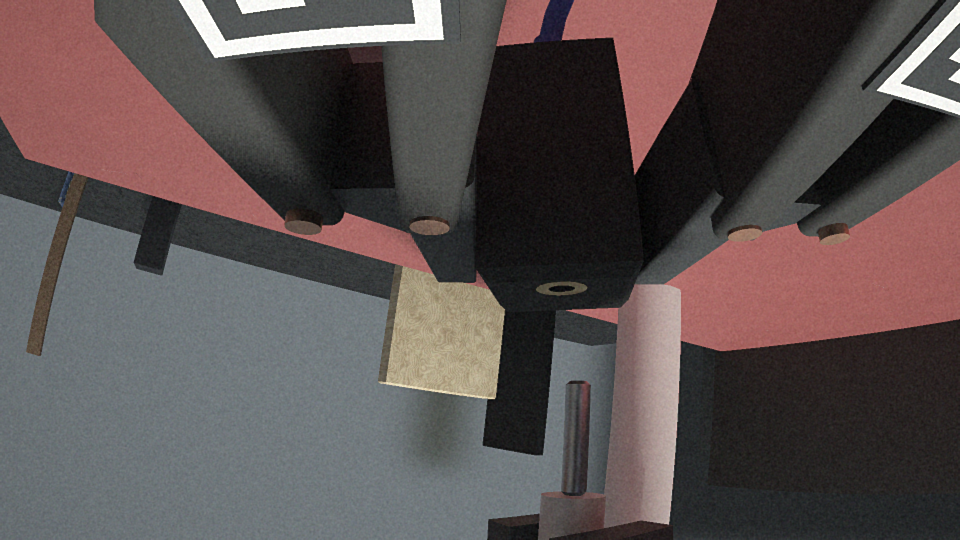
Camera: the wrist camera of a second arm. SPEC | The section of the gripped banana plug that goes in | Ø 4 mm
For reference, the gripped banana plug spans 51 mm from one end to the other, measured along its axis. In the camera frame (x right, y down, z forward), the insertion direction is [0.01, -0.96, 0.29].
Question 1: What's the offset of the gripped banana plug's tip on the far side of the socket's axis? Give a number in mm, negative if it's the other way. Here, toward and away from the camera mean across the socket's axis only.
2.9
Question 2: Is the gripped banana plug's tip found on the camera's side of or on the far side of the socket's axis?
far side
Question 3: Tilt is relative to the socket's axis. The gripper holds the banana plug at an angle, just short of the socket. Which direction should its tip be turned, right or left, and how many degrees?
Left, 3 degrees
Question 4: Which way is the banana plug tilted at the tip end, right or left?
Right
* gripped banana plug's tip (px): (578, 381)
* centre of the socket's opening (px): (561, 288)
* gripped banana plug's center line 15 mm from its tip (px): (574, 476)
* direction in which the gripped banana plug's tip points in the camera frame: [0.06, -0.95, 0.32]
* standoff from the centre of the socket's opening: 14.5 mm
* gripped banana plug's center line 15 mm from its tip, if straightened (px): (578, 475)
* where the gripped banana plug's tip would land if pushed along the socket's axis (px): (575, 292)
